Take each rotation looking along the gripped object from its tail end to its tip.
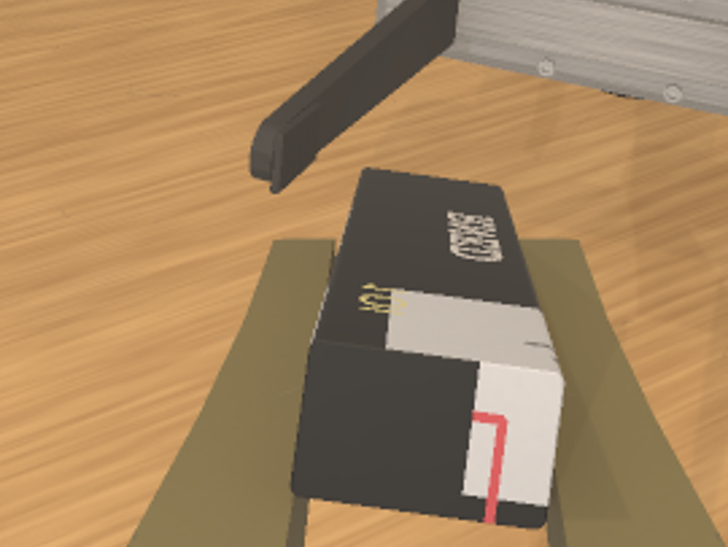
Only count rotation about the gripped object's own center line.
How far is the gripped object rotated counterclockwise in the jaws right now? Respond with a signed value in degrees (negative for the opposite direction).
-8
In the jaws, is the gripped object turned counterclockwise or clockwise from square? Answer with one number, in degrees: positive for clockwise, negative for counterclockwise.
8
